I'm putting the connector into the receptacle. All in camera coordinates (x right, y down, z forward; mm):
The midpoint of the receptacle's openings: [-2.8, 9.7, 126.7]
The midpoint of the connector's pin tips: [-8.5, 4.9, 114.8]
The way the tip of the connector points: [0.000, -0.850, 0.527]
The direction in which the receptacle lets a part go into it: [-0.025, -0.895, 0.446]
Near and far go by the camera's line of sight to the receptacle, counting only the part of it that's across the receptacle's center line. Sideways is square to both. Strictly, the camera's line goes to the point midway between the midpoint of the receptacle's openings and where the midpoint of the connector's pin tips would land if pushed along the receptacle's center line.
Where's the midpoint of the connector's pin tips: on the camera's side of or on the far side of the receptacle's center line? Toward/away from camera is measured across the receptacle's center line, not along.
Camera's side
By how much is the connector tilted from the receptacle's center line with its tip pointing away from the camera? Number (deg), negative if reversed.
5
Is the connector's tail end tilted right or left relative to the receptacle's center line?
Left
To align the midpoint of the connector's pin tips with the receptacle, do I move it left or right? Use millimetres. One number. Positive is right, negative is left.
6.3
